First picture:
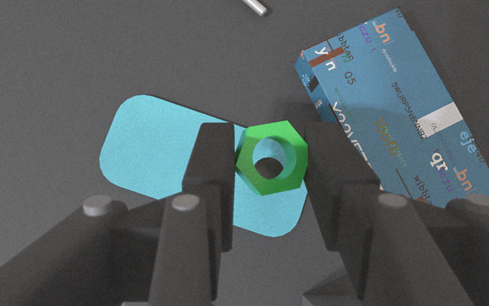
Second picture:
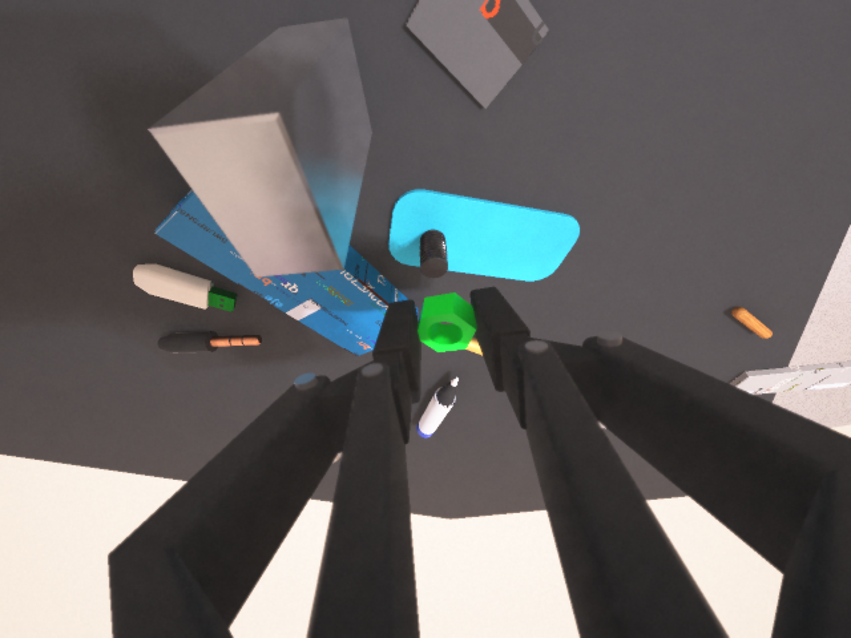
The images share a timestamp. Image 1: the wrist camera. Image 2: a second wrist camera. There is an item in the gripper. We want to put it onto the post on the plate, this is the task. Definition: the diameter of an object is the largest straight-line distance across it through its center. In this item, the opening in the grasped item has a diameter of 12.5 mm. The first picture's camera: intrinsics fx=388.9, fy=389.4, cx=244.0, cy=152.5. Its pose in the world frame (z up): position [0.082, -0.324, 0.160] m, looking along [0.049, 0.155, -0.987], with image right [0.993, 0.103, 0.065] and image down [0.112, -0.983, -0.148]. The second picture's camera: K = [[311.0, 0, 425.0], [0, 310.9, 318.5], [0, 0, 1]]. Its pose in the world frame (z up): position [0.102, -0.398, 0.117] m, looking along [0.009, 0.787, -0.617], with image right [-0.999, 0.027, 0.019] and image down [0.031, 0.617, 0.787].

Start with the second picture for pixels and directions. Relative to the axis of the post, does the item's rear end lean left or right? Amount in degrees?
left, 7°
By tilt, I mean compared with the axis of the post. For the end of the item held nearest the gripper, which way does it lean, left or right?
left
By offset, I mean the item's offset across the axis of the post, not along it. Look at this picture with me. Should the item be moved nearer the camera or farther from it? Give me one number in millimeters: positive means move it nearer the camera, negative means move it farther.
+2 mm
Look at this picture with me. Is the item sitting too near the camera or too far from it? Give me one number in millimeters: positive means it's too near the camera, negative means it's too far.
-2 mm
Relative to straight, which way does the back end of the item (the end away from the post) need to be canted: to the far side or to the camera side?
Far side
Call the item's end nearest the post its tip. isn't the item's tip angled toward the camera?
no
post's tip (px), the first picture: (268,173)
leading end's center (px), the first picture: (265,159)
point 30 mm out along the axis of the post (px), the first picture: (282,162)
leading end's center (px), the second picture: (447,313)
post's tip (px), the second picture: (434,268)
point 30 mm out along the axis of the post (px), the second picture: (437,326)
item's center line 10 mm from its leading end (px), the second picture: (445,333)
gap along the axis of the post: 23 mm
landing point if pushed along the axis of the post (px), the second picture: (443,271)
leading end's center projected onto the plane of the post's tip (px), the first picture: (258,167)
